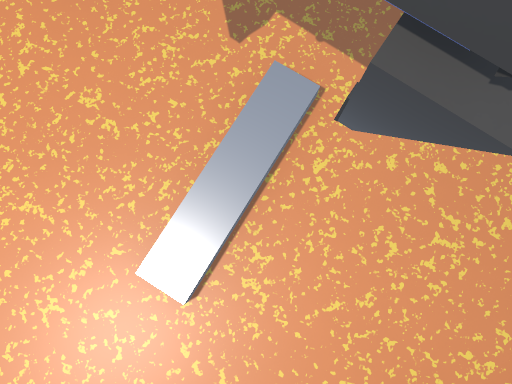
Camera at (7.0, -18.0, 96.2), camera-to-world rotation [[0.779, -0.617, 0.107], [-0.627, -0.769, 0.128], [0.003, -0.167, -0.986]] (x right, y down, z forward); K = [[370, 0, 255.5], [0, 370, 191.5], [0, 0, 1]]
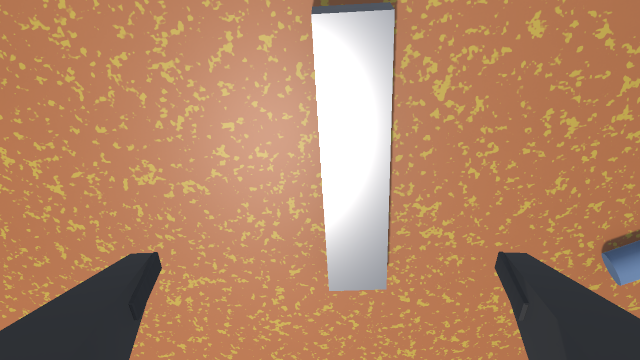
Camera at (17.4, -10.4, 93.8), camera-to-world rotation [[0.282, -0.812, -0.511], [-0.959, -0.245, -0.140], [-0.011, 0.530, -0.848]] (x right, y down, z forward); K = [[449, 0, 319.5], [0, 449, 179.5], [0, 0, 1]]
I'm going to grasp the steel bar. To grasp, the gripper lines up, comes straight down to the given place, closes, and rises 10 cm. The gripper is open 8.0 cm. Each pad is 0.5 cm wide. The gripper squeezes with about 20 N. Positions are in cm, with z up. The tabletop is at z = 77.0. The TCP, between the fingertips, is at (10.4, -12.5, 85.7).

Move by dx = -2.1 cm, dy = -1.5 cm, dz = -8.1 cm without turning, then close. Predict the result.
It's held firmly, and lifts cleanly.

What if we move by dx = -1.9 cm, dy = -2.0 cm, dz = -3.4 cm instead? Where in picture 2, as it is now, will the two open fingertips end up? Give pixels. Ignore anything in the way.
(248, 243) and (490, 243)

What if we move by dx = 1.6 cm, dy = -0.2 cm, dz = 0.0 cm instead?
(176, 211) and (538, 210)
